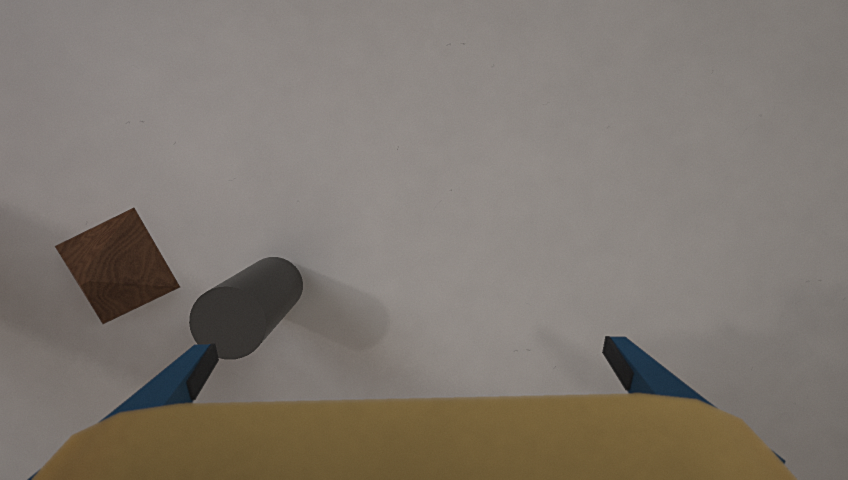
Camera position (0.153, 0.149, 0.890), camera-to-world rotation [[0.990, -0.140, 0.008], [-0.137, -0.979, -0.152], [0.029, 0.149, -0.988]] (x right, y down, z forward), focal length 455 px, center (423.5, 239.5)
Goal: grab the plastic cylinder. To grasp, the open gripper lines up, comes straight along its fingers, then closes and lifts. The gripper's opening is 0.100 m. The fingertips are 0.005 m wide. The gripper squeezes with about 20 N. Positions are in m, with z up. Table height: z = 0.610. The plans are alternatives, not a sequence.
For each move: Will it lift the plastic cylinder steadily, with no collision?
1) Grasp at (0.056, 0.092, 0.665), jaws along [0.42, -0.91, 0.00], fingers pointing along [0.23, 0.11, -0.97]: Yes
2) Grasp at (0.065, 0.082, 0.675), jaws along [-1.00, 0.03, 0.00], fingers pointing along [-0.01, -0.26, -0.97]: Yes
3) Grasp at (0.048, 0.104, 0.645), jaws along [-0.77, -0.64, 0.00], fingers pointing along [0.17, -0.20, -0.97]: No
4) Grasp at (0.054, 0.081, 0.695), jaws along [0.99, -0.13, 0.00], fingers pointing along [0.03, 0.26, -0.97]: No
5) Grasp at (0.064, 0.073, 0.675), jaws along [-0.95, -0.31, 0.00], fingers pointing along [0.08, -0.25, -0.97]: No
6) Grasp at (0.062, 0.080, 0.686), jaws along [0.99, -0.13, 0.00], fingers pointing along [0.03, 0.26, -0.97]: No
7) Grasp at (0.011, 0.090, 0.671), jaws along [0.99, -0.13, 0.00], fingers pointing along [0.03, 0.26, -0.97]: No
